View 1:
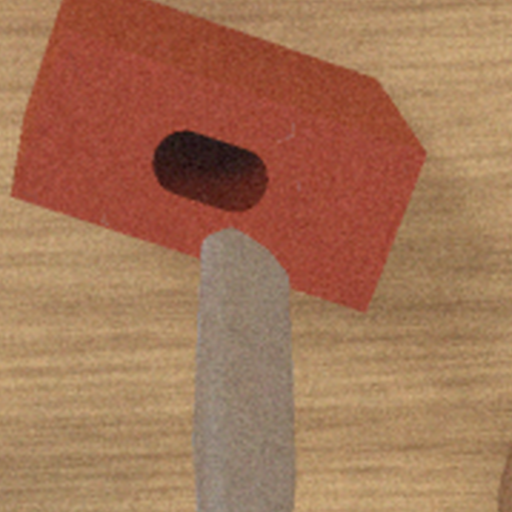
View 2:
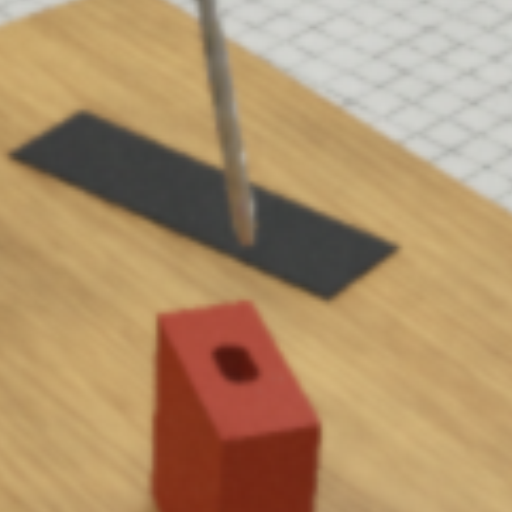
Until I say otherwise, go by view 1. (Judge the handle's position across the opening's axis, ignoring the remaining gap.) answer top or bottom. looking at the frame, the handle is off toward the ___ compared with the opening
bottom
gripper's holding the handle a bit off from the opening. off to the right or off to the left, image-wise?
to the right
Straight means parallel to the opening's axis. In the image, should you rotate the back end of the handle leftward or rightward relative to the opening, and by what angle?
Rightward, 4°
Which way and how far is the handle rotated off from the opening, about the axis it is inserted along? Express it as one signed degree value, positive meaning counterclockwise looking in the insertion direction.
-16°
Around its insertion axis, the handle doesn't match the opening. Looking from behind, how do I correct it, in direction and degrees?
Counter-clockwise by 16°
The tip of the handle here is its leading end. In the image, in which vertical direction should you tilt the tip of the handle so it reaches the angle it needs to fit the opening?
Down
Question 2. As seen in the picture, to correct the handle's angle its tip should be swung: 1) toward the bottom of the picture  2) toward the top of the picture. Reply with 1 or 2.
1
